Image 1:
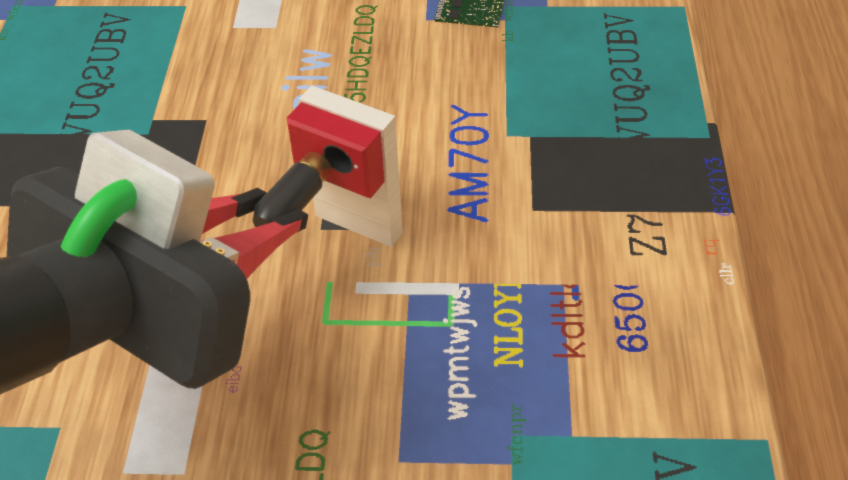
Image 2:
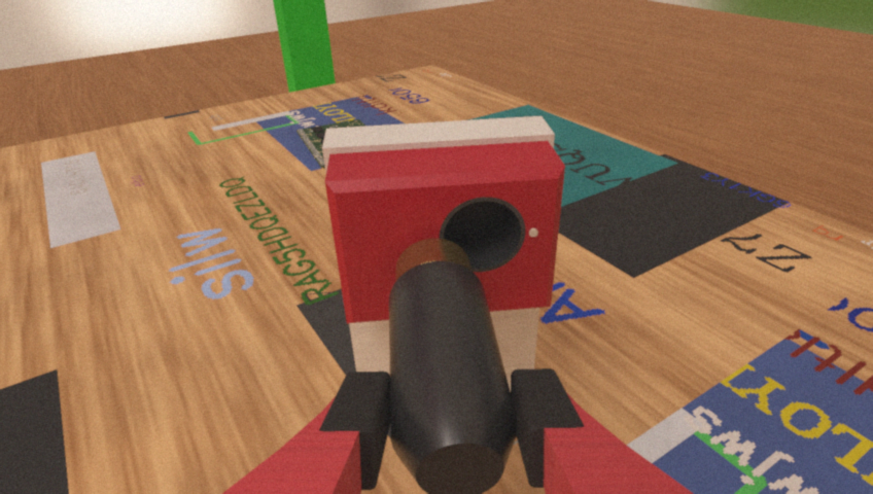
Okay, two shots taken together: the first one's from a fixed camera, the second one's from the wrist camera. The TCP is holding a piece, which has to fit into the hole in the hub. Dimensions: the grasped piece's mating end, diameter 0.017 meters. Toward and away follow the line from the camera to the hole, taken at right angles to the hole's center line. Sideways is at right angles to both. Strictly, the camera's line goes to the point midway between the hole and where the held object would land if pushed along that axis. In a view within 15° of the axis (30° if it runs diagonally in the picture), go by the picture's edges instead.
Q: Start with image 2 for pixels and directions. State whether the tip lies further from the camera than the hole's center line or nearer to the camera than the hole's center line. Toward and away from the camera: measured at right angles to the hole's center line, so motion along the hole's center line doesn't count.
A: Further
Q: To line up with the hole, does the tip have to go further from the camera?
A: No
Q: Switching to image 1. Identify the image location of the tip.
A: (321, 161)
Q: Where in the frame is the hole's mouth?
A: (338, 159)
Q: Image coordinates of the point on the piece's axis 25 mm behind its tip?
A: (295, 189)
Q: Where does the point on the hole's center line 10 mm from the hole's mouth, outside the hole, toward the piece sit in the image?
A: (328, 170)
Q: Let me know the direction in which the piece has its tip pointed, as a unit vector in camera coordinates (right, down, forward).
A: [0.50, -0.65, 0.58]
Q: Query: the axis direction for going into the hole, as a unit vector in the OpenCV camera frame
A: [0.49, -0.65, 0.58]
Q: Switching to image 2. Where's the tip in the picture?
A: (432, 264)
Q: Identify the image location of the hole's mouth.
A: (482, 235)
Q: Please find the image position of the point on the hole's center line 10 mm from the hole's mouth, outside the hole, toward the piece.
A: (489, 260)
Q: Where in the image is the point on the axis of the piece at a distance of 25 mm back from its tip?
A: (441, 336)
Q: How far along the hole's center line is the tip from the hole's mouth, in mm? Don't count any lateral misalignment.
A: 0 mm
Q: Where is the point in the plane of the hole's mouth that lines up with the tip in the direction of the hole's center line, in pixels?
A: (432, 263)
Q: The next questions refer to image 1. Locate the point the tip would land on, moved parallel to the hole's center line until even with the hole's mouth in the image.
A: (321, 161)
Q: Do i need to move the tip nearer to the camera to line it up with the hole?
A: Yes
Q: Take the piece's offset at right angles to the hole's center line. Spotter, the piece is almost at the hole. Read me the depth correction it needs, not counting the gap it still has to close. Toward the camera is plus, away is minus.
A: +12 mm
